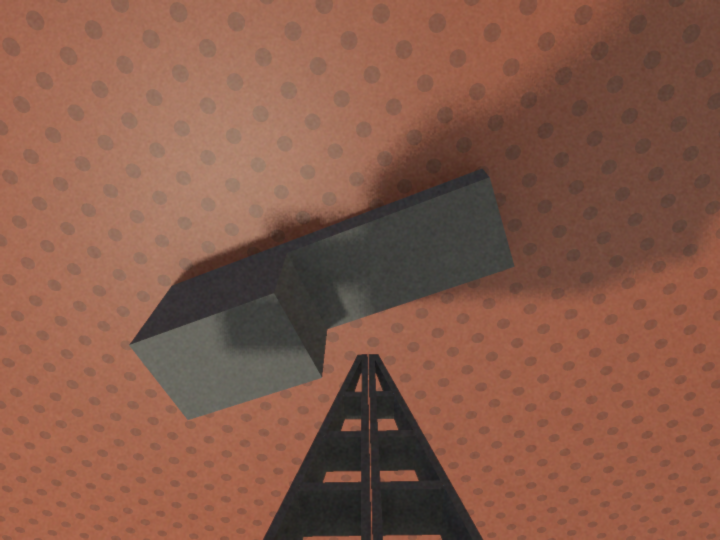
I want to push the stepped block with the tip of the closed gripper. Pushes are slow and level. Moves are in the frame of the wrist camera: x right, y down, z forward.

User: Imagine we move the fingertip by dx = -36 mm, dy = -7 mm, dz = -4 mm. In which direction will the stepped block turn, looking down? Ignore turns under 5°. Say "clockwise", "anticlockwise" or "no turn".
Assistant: clockwise
